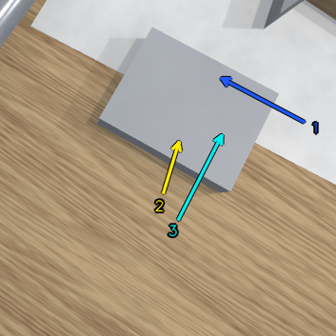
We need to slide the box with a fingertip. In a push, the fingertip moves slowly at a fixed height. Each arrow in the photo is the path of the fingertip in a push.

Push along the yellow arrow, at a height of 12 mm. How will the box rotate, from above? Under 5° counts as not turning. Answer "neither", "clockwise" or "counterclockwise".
neither
